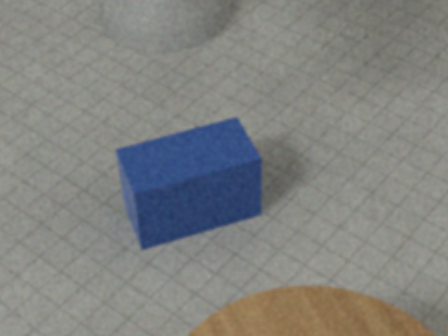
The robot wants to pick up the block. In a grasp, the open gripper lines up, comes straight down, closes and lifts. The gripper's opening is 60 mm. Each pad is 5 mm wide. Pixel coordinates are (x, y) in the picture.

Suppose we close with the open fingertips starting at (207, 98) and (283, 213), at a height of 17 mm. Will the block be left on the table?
No.
